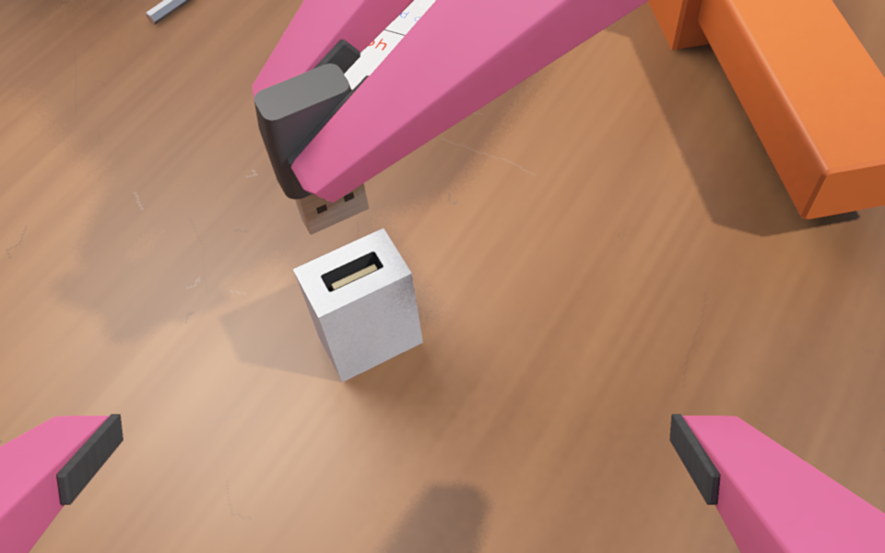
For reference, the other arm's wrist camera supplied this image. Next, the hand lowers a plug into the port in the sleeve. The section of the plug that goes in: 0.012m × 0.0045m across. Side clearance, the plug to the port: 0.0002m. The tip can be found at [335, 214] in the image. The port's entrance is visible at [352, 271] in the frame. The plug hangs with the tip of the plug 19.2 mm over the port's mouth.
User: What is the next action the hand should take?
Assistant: It's lined up and straight, so push it straight in.

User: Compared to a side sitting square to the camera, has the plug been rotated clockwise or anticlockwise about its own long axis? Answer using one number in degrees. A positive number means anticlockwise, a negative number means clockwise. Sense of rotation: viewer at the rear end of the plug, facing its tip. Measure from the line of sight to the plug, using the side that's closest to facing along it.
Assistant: 12
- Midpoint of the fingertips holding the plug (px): [285, 148]
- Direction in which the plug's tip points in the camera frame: [0.06, 0.55, 0.83]
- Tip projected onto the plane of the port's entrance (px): [351, 271]
